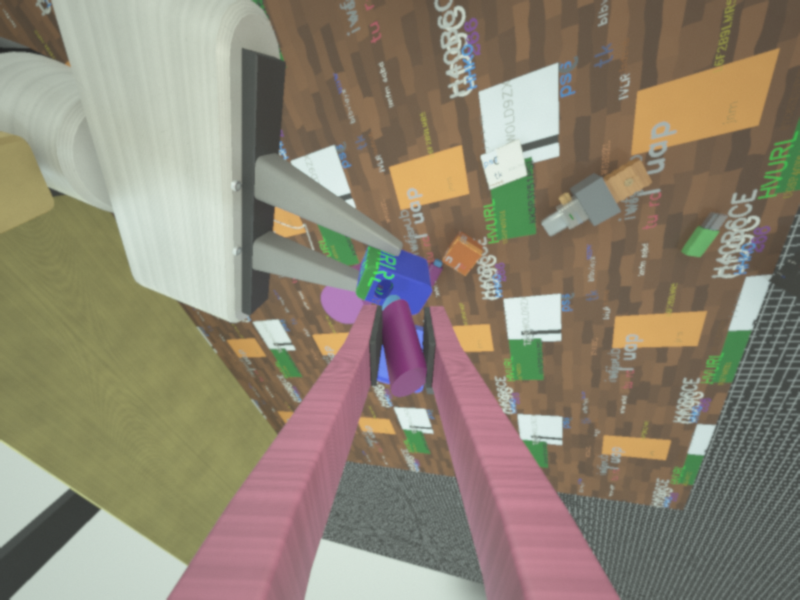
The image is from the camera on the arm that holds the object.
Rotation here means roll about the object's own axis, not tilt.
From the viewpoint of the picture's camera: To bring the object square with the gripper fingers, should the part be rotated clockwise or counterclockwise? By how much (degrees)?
23° counterclockwise
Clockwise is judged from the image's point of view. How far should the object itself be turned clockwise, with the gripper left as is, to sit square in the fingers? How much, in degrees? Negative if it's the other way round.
-23
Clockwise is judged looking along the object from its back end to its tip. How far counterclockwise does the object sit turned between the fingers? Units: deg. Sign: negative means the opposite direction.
-23
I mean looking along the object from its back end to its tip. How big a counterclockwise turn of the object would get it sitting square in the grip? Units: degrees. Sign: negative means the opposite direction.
23
